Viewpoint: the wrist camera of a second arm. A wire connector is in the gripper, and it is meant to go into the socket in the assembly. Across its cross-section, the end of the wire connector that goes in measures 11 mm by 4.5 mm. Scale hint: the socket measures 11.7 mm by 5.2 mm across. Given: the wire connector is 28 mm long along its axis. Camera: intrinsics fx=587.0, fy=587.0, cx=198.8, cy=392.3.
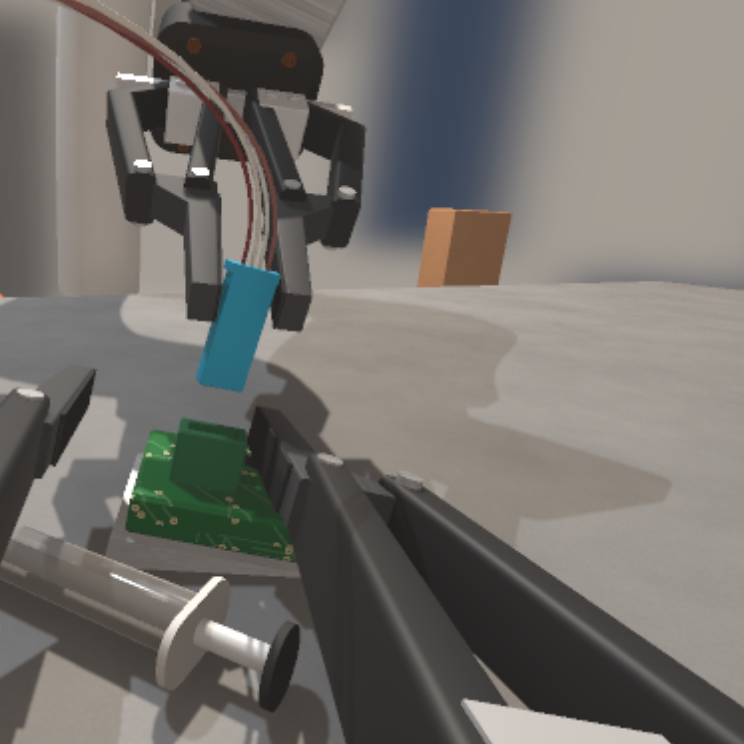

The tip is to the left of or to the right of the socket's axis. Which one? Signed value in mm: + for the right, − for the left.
-1
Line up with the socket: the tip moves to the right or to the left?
Right
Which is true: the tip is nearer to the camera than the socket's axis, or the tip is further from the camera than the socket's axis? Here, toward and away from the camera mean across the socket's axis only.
Further
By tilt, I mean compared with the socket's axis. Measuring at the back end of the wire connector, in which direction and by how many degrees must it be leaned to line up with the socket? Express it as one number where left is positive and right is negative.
+5°
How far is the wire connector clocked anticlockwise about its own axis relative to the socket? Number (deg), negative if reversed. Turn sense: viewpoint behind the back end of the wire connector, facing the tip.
19
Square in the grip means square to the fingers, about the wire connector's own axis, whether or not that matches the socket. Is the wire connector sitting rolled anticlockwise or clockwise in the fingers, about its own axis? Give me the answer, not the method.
Anticlockwise
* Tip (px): (218, 385)
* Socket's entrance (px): (213, 429)
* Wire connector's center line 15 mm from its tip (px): (237, 324)
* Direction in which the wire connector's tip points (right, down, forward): [-0.27, 0.92, 0.29]
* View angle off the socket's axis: 69 deg
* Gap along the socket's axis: 8 mm
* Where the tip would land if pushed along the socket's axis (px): (211, 417)
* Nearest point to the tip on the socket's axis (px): (220, 395)
